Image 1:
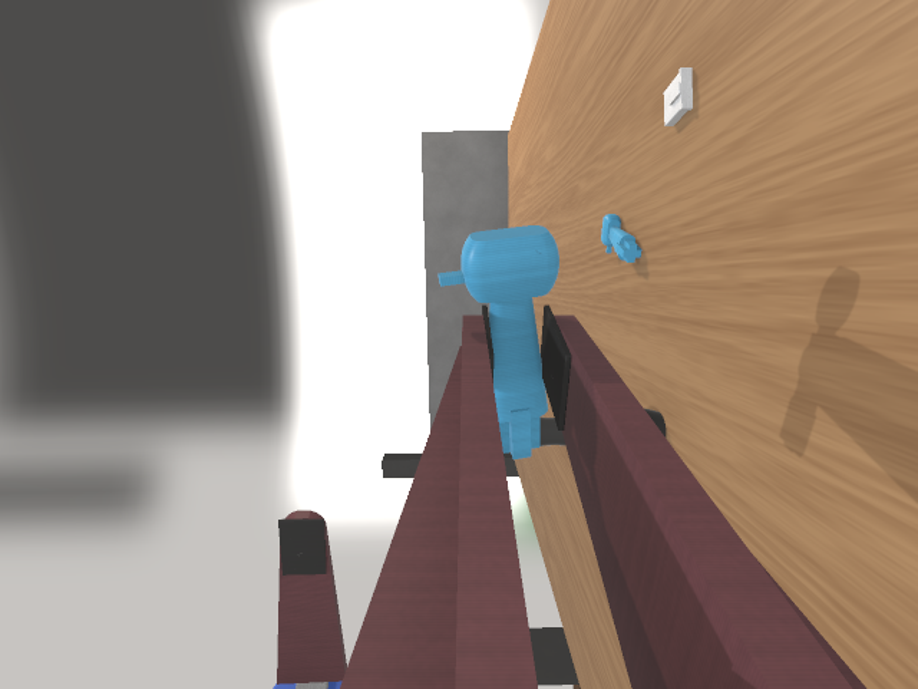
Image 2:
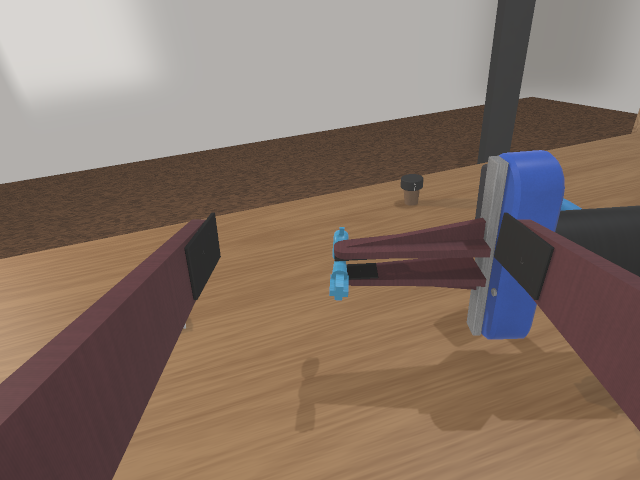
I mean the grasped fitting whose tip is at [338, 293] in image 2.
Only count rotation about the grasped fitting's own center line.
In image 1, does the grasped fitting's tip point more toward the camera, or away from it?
away

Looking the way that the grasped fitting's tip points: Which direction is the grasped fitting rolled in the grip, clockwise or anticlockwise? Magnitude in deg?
8° anticlockwise

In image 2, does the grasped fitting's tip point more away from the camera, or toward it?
toward
